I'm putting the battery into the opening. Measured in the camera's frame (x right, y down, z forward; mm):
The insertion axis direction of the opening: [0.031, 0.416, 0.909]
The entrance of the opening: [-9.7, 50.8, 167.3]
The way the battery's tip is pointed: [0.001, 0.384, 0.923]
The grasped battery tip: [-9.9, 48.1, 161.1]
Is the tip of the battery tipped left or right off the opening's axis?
Left
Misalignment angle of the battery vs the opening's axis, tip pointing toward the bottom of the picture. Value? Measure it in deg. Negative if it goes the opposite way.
-2
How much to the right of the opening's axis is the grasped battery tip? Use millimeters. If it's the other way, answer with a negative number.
0
